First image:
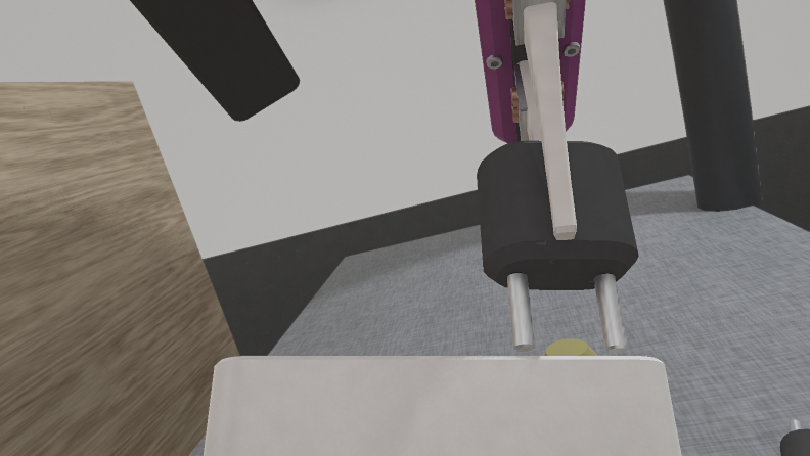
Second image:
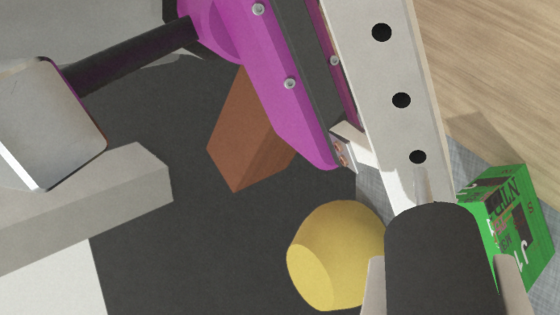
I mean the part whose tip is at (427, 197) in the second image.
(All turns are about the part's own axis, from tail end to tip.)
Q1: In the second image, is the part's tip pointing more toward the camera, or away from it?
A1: away

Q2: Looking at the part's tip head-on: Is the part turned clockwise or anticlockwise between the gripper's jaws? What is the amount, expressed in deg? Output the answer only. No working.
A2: 14° clockwise

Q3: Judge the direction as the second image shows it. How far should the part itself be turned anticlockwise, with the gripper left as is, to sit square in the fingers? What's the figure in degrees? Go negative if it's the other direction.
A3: -14

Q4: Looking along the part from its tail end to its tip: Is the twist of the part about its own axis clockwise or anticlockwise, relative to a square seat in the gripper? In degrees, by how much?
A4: 14° anticlockwise
